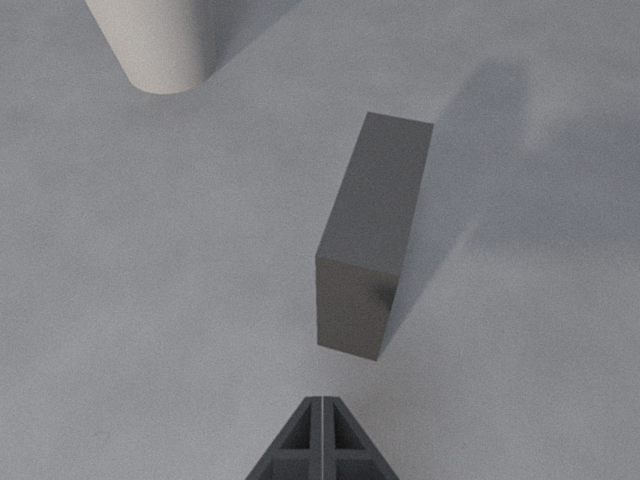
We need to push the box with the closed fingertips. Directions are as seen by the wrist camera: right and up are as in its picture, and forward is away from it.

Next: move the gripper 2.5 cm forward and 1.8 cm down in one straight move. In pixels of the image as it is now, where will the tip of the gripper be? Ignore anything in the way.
(322, 450)

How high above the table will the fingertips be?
2.8 cm

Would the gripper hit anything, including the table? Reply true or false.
false
